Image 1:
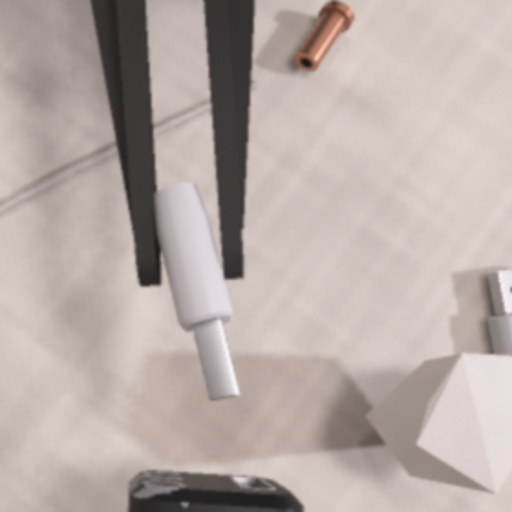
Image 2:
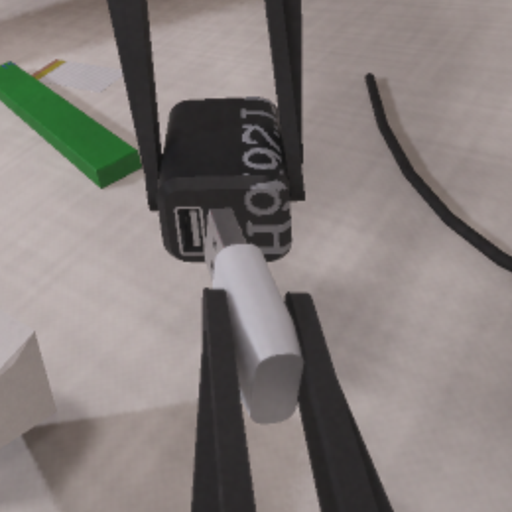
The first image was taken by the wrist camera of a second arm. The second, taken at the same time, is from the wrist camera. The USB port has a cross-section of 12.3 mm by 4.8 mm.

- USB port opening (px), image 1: [251, 482]
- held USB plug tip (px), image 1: [224, 397]
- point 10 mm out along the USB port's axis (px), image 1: [253, 425]
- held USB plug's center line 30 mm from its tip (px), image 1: [181, 218]
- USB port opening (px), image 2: [190, 231]
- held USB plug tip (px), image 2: [217, 233]
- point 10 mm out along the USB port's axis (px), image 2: [188, 264]
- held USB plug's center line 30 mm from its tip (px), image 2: [268, 369]
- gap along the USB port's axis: 14.8 mm
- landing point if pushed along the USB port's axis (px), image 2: [218, 184]
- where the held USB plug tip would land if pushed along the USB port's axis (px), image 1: [221, 492]
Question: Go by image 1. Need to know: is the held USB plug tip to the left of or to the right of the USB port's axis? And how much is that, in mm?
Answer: left, 4.8 mm
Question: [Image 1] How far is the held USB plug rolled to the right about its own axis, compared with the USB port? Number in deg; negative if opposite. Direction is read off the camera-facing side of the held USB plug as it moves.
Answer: -9.0
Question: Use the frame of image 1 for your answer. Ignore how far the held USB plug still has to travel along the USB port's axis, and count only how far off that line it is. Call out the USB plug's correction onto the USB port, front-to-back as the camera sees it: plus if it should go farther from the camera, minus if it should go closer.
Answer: +13.4 mm
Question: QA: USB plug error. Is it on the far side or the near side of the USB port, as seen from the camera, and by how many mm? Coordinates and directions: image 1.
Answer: Near side, 13.4 mm
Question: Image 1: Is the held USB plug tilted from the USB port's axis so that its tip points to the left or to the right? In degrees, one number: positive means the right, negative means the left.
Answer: +15.3
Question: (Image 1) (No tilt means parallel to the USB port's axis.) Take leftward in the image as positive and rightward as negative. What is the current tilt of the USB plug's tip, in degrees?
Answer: -15.3°
